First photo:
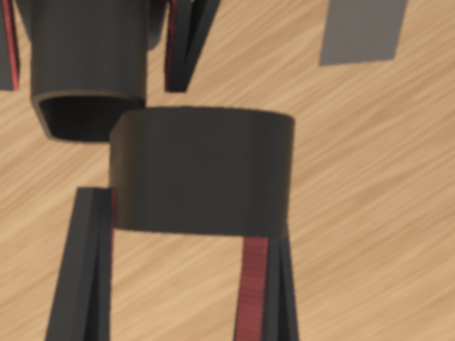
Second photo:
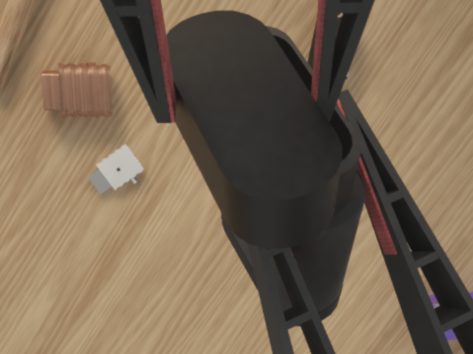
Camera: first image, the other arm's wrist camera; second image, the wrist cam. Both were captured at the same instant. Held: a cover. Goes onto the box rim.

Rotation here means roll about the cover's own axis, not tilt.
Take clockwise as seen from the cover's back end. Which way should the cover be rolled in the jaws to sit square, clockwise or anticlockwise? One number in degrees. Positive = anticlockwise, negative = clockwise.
-23
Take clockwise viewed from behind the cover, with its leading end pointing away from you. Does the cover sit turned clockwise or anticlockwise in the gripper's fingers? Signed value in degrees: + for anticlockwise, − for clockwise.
23
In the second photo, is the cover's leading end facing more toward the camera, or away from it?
away
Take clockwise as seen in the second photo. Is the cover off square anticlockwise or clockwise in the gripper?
anticlockwise
